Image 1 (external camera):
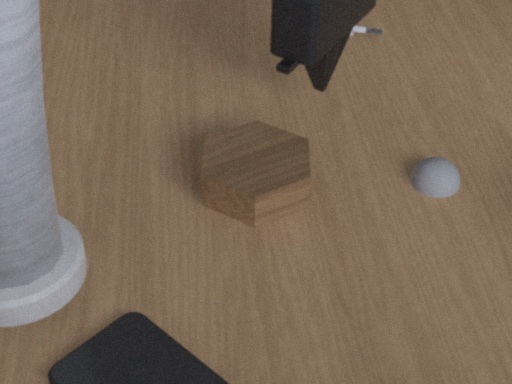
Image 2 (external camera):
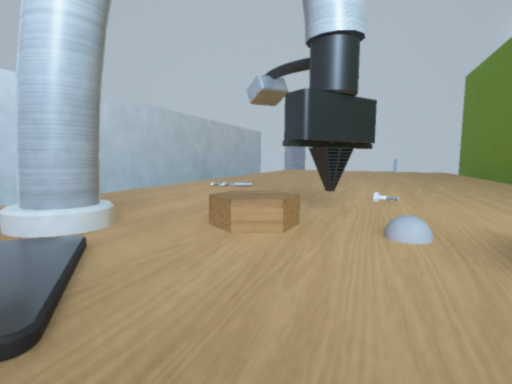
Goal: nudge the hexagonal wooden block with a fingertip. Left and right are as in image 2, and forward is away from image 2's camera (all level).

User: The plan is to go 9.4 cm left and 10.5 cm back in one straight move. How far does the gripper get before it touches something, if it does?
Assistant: About 6.7 cm
